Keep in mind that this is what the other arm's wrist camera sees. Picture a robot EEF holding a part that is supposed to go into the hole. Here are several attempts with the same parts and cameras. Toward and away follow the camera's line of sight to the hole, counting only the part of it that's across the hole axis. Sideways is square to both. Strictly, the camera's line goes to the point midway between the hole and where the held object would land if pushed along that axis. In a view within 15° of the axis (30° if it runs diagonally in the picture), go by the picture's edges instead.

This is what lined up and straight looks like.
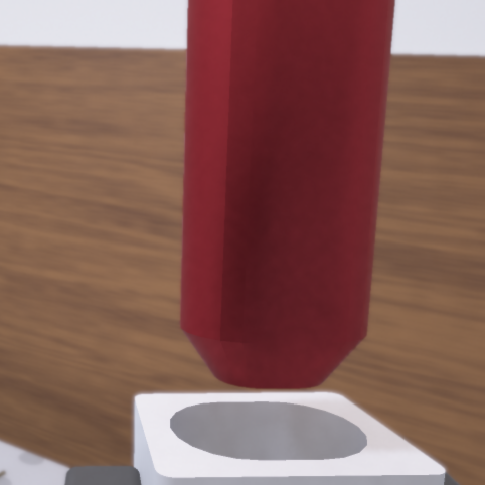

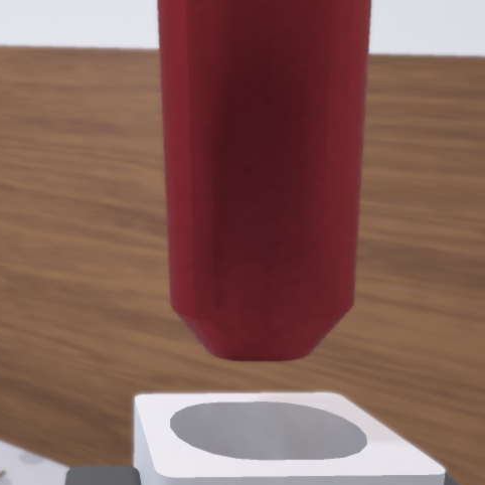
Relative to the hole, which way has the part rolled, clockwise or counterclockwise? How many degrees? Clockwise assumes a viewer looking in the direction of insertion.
clockwise, 11.6°
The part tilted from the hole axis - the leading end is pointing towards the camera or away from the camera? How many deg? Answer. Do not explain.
away, 7.7°

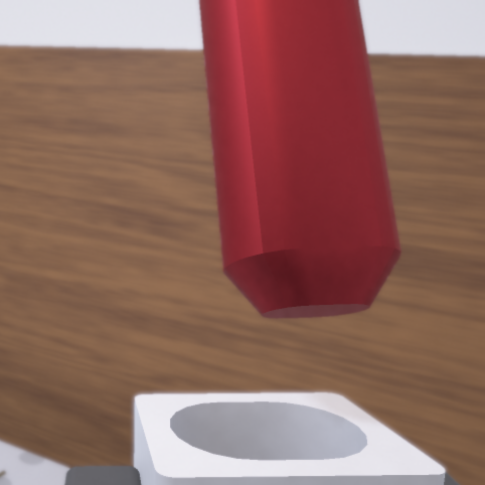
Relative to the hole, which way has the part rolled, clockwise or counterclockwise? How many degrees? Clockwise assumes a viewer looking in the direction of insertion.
clockwise, 2.3°
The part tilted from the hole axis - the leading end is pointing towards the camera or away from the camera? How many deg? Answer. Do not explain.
towards, 19.8°

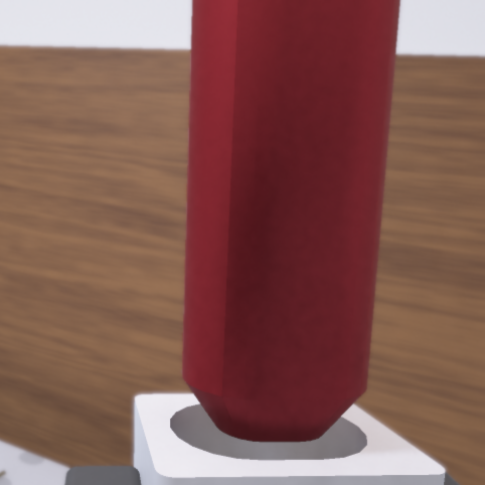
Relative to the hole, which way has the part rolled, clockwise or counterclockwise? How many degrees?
0.0°
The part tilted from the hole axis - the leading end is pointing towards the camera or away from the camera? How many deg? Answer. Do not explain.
towards, 0.2°

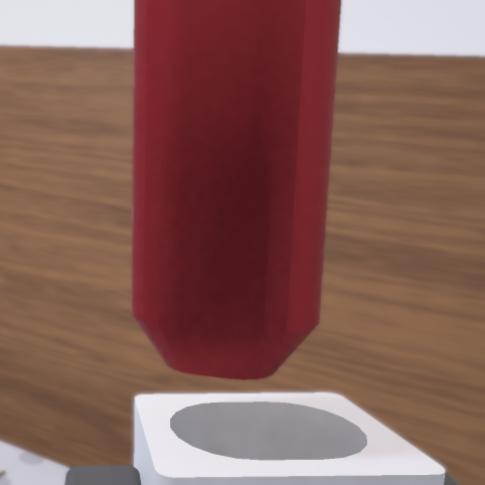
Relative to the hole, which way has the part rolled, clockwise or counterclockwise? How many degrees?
clockwise, 24.6°
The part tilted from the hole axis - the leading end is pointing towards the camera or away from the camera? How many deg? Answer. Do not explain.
0.0°

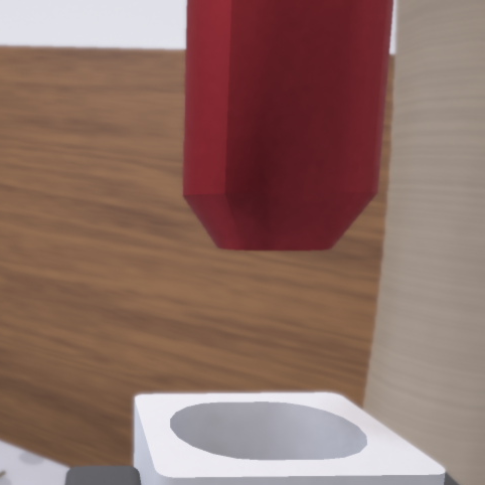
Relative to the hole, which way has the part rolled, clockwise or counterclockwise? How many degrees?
0.0°
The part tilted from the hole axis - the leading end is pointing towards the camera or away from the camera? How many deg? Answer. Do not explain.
0.0°
